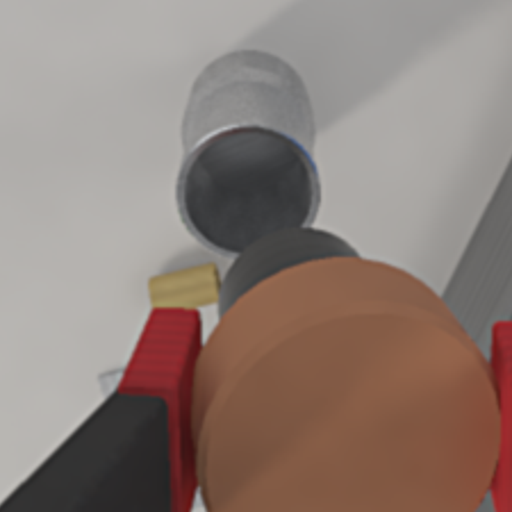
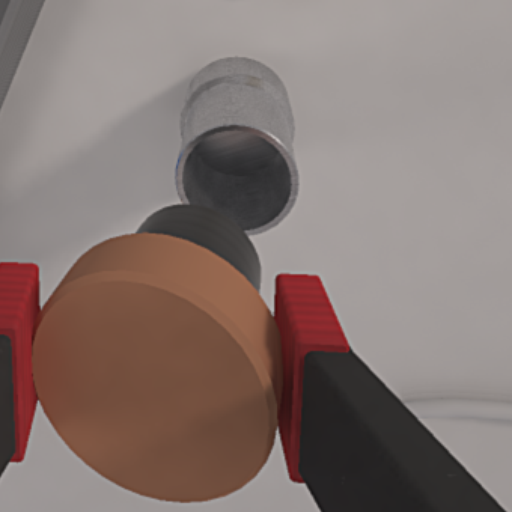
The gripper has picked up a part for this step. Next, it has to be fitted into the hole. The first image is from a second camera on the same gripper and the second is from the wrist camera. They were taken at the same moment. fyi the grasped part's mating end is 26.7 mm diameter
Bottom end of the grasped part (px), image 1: (296, 302)
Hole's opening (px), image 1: (248, 194)
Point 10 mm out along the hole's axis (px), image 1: (248, 214)
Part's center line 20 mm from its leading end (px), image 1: (326, 376)
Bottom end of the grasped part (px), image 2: (194, 264)
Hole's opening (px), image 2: (235, 181)
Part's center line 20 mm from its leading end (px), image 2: (169, 328)
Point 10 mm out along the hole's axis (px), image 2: (235, 199)
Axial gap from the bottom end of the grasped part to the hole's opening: 42.1 mm
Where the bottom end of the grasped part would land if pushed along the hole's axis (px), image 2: (205, 175)
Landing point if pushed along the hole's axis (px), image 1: (284, 197)
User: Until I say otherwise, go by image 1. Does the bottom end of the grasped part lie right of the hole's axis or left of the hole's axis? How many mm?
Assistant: 7.6 mm right
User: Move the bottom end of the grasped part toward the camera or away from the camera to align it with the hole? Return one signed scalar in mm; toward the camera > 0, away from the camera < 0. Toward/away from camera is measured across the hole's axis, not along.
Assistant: +1.2
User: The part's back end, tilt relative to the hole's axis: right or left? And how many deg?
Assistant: 8.6 degrees right
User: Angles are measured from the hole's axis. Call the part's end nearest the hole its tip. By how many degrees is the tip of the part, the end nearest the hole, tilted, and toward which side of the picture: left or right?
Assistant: 8.6° to the left
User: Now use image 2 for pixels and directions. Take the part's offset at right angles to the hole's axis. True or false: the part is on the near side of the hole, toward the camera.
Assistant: True
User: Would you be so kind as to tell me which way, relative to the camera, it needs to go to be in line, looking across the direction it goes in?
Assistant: Away from the camera
